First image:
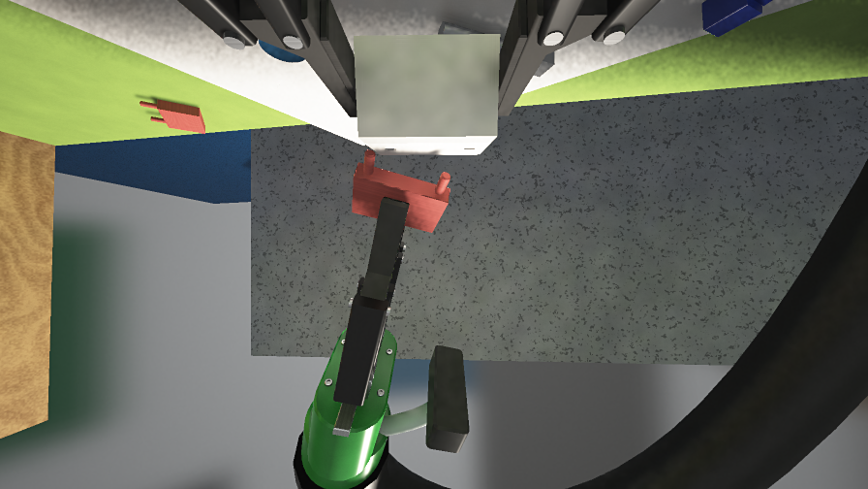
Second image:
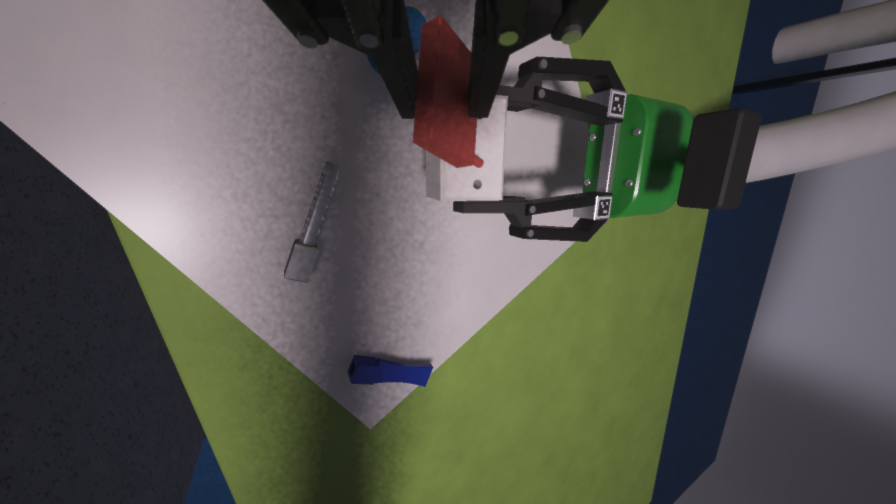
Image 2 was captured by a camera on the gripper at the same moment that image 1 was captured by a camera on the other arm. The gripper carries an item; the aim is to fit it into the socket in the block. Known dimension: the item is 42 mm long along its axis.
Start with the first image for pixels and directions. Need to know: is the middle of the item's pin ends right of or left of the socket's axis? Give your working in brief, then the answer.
Leading end at (409, 164), socket at (429, 149)
Gap along the axis ≈ 6.0 mm
Pushed straight in, it lands at (408, 149)
Its miss has a component of 21.0 px left
Scale that way ≈ 2.41 px/mm
Offset = 21.0 / 2.41 = 8.7 mm
Final answer: Left

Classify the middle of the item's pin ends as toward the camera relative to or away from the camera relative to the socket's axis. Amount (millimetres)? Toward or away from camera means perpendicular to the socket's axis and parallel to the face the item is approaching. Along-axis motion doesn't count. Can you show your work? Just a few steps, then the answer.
The first image: leading end at (409, 164), socket at (429, 149)
The second image: leading end at (482, 129), socket at (478, 150)
Let g be the gap along the axis, d the offset away from the first image's camera, and s the offset to the right in the first image
s ≈ -8.7 mm
In the first image it looks 6.0 mm out along the axis: 0.99 g + 0.15 d + 0.01 s = 6.0
In the second image it looks 3.3 mm out along the axis: 0.38 g - 0.89 d - 0.25 s = 3.3
Solving: g = 6.0 mm, d = 1.3 mm
Final answer: Away, 1.3 mm

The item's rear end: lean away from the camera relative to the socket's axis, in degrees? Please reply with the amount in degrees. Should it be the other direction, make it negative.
54

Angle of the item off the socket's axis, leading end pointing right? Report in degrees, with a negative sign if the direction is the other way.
13

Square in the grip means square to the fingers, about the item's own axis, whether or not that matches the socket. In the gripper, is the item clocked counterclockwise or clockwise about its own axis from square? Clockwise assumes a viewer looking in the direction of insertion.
Clockwise
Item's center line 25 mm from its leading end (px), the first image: (399, 198)
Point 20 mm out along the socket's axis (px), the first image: (430, 197)
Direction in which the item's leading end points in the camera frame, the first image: [0.27, -0.44, -0.86]
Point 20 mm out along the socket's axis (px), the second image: (496, 146)
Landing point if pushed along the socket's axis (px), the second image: (477, 130)
